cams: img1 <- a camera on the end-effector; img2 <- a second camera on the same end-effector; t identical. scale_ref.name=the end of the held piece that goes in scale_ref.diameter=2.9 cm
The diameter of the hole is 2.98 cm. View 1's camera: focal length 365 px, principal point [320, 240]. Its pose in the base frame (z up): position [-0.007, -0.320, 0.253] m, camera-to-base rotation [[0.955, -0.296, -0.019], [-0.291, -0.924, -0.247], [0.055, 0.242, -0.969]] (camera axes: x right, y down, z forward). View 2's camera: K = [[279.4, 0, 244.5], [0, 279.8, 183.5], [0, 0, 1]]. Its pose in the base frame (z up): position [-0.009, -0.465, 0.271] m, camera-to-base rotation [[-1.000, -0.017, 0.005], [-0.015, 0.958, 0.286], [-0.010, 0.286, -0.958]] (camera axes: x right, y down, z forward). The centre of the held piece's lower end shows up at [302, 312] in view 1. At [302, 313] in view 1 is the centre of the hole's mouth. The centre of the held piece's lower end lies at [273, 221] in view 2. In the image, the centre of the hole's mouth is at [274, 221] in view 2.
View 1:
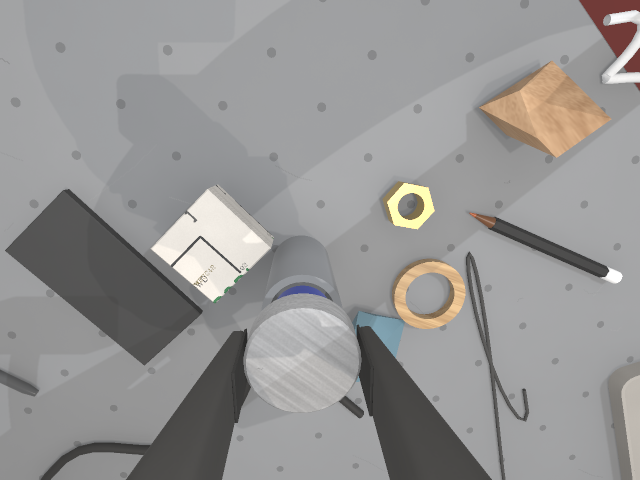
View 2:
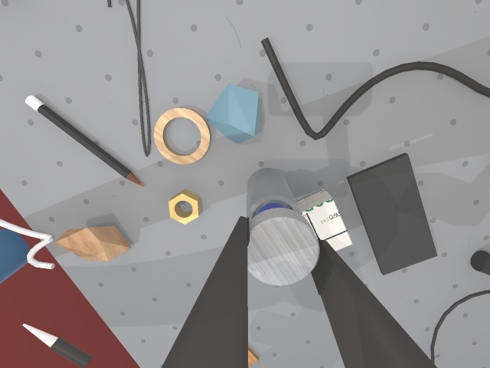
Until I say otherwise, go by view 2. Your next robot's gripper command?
It's lined up and straight, so guide it straight in.
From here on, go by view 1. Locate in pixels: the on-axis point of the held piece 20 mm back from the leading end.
[302, 334]
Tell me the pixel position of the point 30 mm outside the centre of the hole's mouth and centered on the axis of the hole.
[302, 348]
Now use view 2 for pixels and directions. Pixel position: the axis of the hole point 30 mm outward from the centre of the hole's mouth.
[278, 243]
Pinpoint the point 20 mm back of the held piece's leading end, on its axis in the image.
[277, 235]
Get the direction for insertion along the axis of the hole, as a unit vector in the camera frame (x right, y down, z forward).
[0.01, -0.29, 0.96]
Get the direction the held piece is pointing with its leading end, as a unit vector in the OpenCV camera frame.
[0.01, -0.29, 0.96]
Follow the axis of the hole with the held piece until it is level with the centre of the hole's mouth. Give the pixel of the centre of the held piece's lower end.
[273, 221]
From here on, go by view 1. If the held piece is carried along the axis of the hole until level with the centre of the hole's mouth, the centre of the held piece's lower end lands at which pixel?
[302, 312]
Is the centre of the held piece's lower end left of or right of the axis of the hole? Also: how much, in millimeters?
0.0 mm
